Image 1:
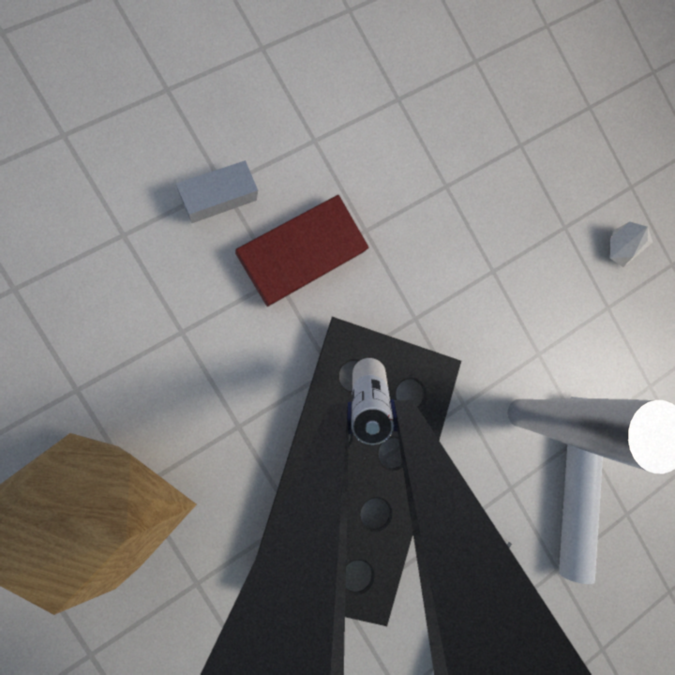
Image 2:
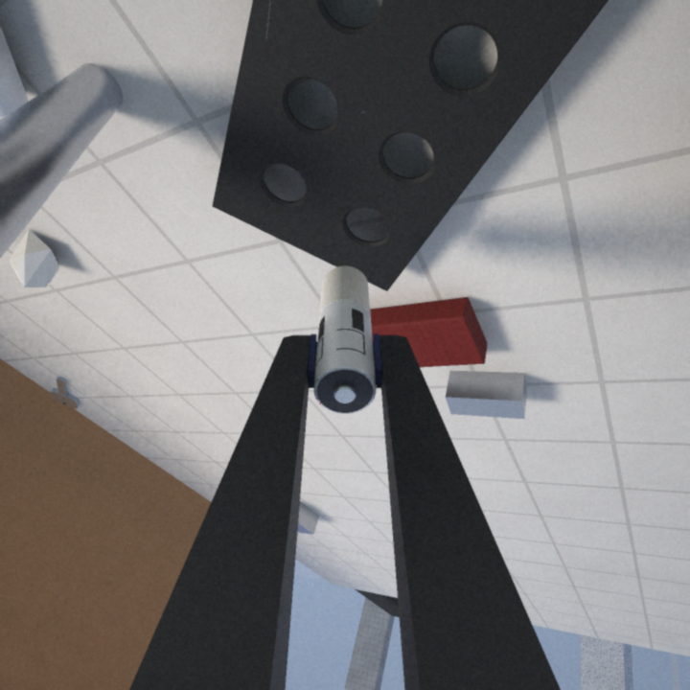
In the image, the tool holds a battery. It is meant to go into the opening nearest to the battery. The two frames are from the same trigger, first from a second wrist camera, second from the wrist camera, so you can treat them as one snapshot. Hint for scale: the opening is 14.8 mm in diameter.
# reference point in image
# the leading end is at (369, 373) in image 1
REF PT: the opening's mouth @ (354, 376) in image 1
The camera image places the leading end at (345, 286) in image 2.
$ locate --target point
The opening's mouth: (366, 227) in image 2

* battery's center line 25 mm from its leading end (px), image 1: (370, 396)
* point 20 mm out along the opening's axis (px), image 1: (365, 377)
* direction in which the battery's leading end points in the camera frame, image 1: [0.04, -0.29, 0.96]
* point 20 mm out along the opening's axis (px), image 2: (350, 269)
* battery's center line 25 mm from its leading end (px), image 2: (345, 331)
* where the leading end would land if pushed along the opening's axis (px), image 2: (365, 231)
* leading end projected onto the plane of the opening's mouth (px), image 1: (354, 372)
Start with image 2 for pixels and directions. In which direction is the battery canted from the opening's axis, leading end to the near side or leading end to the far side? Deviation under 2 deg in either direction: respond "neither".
far side
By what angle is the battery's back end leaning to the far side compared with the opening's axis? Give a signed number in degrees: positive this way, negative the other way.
-23
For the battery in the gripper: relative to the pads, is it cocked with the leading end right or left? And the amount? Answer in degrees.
0 deg
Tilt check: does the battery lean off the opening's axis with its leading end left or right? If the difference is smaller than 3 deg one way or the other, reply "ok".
left
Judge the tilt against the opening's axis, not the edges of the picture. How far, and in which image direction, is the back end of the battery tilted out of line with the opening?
10° to the right
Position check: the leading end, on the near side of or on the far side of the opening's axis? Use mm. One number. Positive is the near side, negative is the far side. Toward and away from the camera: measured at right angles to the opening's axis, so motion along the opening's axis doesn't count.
-2.0
